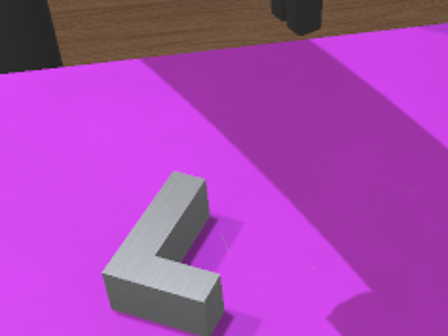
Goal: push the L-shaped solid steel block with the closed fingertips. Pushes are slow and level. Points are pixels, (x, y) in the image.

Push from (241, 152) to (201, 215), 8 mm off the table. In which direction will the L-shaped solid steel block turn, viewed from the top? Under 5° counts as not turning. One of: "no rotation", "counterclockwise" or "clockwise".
no rotation
